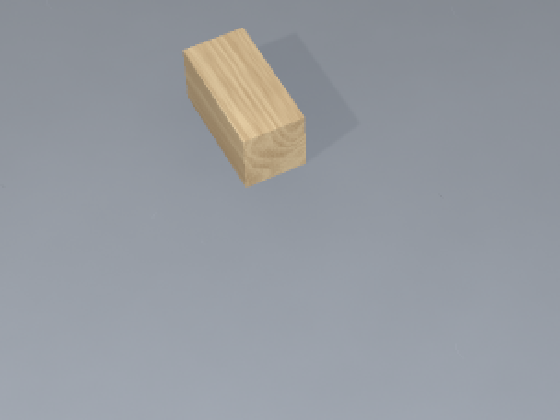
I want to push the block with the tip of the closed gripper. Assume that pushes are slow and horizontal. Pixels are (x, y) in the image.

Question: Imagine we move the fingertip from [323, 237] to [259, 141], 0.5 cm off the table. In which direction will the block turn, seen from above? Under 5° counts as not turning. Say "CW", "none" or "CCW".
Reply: none
